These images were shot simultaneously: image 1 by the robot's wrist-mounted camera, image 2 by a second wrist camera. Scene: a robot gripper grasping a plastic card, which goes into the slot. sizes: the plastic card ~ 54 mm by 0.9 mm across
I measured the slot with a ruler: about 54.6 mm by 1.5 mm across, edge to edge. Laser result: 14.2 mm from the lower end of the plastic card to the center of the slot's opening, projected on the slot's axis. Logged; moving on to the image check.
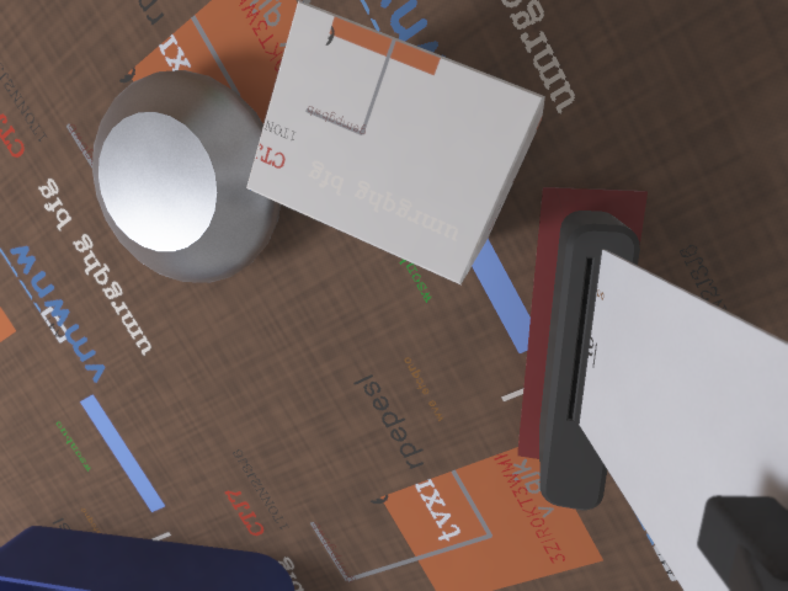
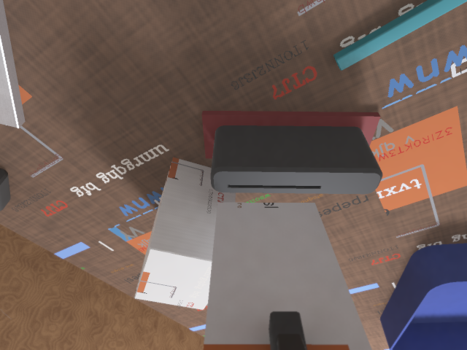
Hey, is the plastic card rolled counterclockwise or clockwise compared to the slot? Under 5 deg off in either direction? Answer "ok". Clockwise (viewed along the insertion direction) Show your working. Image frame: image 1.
Across its tip, its midline runs from [581, 420] to [603, 254]
Matched to the slot, that would run from [581, 420] to [603, 254]
So it's rolled about 0°
Answer: ok
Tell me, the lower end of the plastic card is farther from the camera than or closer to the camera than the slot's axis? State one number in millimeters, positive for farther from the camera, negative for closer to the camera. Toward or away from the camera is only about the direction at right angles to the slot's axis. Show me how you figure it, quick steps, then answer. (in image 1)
Image 1: tip at [591, 341], slot at [580, 342]
Image 2: tip at [266, 203], slot at [274, 186]
Let g be the gap along the axis, d the offset away from image 1's camera, and s the offset to the right in image 1
s ≈ 3.4 mm
In image 1 it looks 0.3 mm out along the axis: 0.34 g + 0.94 d - 0.03 s = 0.3
In image 2 it looks 8.5 mm out along the axis: 0.71 g - 0.13 d - 0.69 s = 8.5
Solving: g = 14.4 mm, d = -4.8 mm
Answer: -4.8
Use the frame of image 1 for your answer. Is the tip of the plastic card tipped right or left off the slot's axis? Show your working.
Tip at [591, 341]
50 mm back along its center line: [679, 432]
If it were straight, that would be at [616, 424]
The difference has a component of 59.9 px right
At about 5.44 px/mm, that's 59.9 / 5.44 = 11.0 mm
Its back end leans asin(11.0 / 50) = 13° that way, so its tip points left
Answer: Left
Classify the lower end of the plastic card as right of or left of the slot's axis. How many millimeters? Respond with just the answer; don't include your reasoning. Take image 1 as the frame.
Right, 3.4 mm
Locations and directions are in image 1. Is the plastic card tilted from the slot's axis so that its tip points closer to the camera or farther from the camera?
Closer
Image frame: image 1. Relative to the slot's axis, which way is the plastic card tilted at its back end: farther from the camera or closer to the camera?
Farther
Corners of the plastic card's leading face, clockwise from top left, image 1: [601, 254], [604, 254], [582, 420], [579, 420]
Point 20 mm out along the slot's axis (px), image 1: [585, 366]
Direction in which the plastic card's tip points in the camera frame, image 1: [0.01, -0.27, 0.96]
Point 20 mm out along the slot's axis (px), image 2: [276, 213]
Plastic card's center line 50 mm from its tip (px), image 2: [276, 271]
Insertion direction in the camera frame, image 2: [0.01, -0.68, 0.73]
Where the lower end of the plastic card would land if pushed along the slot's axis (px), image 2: [264, 185]
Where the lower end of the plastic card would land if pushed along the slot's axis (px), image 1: [587, 326]
